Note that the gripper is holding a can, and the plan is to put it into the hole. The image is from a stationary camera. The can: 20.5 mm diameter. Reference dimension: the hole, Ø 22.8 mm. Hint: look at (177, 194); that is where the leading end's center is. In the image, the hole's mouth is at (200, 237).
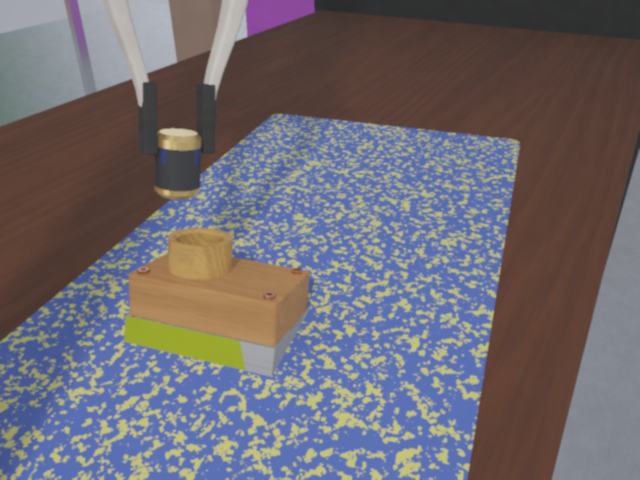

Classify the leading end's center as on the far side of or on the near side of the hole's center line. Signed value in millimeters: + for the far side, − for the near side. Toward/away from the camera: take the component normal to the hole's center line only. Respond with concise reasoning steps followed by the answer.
Leading end at (177, 194), hole at (200, 237)
Gap along the axis ≈ 22.5 mm
Pushed straight in, it lands at (177, 240)
Its miss has a component of 3.2 px to the near side
Scale that way ≈ 0.64 px/mm
Offset = 3.2 / 0.64 = 5.0 mm
=> -5.0
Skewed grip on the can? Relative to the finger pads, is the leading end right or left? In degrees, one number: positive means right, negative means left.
0
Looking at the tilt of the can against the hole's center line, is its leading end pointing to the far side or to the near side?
Far side
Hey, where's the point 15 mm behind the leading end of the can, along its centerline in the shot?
(178, 162)
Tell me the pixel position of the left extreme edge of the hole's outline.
(176, 236)
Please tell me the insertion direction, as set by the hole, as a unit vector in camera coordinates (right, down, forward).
[-0.07, 0.95, 0.30]
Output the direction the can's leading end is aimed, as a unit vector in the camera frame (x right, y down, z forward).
[-0.10, 0.93, 0.35]
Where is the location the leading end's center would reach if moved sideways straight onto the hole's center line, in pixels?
(201, 192)
